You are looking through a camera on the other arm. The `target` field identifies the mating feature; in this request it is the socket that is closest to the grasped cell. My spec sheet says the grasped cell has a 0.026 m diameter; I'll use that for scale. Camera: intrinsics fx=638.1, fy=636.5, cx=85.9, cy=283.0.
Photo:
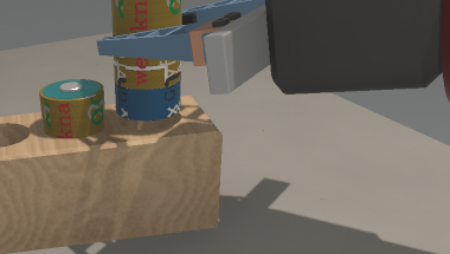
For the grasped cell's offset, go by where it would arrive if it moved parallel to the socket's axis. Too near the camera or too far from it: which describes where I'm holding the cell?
Too near the camera.
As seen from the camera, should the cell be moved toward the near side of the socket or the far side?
far
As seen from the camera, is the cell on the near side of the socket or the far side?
near
